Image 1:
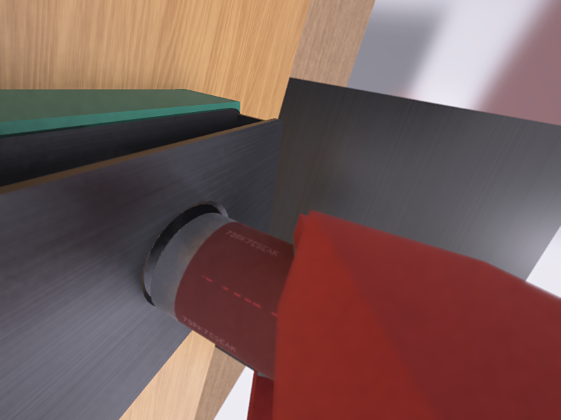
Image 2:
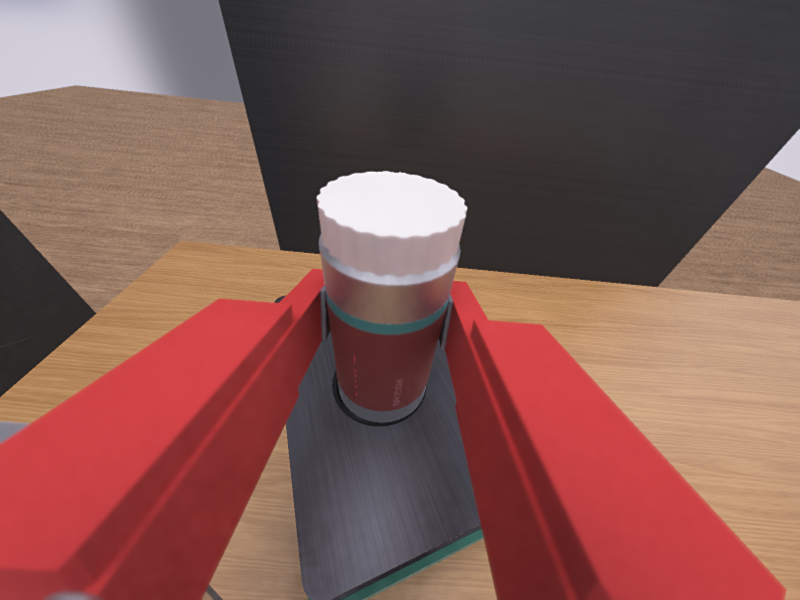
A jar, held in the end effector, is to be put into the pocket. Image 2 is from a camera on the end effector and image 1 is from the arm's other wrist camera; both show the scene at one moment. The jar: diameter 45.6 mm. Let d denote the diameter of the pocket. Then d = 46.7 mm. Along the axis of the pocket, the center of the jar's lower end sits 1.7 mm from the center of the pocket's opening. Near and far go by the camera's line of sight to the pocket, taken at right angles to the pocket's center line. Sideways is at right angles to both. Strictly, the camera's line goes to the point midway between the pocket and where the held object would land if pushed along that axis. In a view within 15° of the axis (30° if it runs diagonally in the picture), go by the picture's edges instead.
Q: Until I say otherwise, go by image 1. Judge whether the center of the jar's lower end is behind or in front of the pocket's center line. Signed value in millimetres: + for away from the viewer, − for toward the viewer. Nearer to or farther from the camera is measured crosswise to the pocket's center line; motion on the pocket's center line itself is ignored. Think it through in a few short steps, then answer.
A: Image 1: leading end at (194, 258), pocket at (195, 253)
Image 2: leading end at (382, 382), pocket at (380, 380)
Let g be the gap along the axis, d the offset away from image 1's camera, and s the offset downward in image 1
s ≈ 2.3 mm
In image 1 it looks 0.9 mm out along the axis: 0.85 g + 0.53 d - 0.01 s = 0.9
In image 2 it looks 1.3 mm across the axis (right is positive): 0.61 d + 0.79 s = 1.3
Solving: g = 1.6 mm, d = -0.8 mm
Answer: -0.8
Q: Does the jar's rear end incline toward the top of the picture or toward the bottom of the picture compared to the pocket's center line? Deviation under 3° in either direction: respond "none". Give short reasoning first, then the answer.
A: Leading end at (194, 258)
30 mm back along its center line: (251, 287)
If it were straight, that would be at (251, 287)
The difference has a component of 0.0 px toward the top of the picture
At about 2.59 px/mm, that's 0.0 / 2.59 = 0.0 mm
Its rear end leans asin(0.0 / 30) = 0° that way
Answer: none
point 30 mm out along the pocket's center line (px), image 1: (251, 280)
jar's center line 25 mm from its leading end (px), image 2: (384, 353)
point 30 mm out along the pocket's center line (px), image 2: (381, 345)
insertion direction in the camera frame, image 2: [-0.08, 0.72, 0.69]
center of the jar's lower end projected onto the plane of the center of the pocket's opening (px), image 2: (382, 383)
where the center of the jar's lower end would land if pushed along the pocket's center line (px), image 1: (191, 257)
